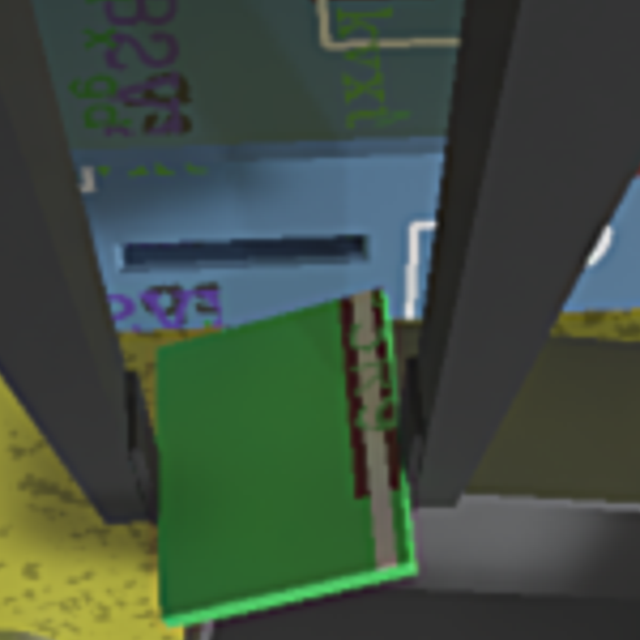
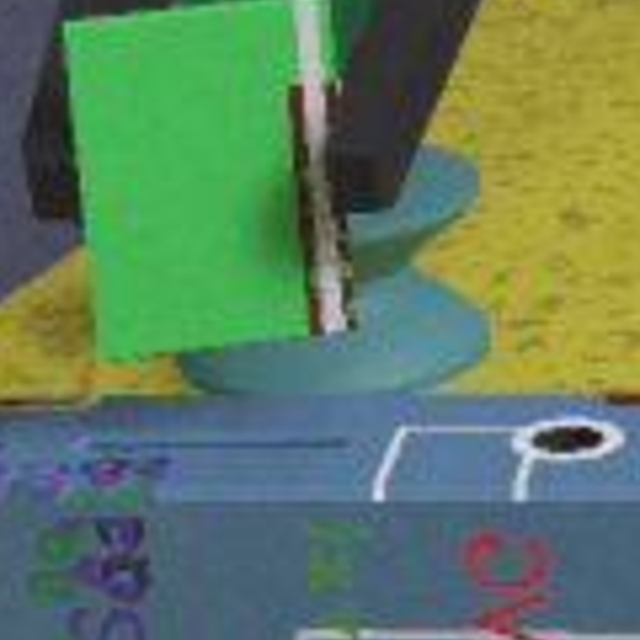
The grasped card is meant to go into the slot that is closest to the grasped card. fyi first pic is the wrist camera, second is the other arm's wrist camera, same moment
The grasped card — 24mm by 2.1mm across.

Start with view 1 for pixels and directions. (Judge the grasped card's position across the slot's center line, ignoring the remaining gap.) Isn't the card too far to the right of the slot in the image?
Yes
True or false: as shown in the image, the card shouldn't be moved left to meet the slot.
False
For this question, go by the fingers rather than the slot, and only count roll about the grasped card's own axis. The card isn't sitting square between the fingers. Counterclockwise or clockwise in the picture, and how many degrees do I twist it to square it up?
Clockwise, 18°
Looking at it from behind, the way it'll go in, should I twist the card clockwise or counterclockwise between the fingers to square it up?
clockwise
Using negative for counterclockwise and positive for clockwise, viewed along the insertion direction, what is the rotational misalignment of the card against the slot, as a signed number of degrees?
-18°
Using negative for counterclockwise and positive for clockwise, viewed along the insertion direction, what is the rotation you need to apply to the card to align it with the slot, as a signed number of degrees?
+18°
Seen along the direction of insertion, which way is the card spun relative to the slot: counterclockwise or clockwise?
It's spun counterclockwise.
